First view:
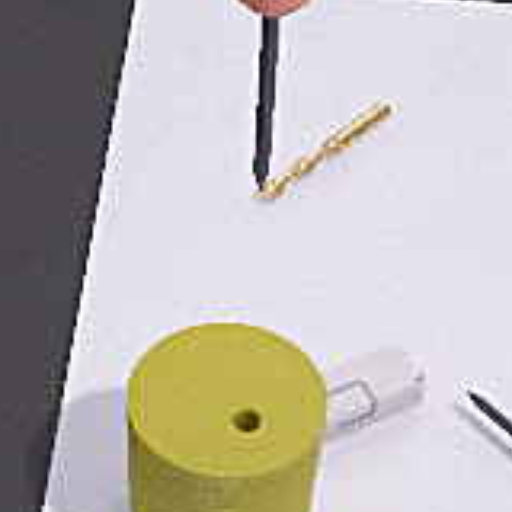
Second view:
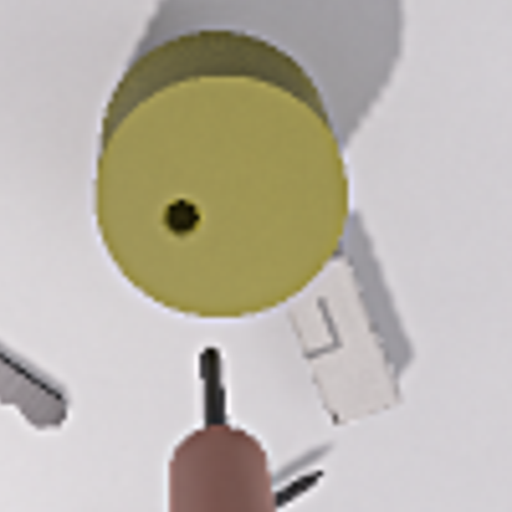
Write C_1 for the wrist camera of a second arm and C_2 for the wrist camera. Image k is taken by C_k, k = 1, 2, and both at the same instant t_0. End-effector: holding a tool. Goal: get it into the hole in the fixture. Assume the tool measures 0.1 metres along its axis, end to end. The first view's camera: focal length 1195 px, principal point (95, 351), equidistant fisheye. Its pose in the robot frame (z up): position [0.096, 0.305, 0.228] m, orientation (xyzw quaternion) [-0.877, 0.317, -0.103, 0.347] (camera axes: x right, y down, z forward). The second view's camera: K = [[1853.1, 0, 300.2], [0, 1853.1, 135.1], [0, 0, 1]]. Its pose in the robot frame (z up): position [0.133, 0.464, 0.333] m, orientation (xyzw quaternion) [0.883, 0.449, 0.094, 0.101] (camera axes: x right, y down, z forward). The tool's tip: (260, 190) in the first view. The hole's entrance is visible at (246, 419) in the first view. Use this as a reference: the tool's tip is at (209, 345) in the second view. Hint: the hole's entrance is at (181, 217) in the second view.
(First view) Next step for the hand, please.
Shift the tool 0.0010 m to the right and 0.0029 m nearer to the camera. Then slide it straight in.
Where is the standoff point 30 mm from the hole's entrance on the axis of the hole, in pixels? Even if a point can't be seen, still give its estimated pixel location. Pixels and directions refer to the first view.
(255, 318)
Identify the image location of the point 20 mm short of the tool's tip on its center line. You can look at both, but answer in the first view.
(266, 97)
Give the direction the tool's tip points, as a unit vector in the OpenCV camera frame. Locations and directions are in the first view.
[0.04, 0.67, 0.74]
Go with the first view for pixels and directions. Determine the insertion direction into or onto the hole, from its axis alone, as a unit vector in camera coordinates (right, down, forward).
[0.04, 0.67, 0.74]
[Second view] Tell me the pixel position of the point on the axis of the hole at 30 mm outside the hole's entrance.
(184, 278)
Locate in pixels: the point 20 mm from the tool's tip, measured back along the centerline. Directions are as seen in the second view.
(213, 404)
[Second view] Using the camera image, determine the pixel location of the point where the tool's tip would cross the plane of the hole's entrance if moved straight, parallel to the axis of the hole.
(199, 215)
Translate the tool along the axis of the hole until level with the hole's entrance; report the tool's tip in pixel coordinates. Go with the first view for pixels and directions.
(242, 408)
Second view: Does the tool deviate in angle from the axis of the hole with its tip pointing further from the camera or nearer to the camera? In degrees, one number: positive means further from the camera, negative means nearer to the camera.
0
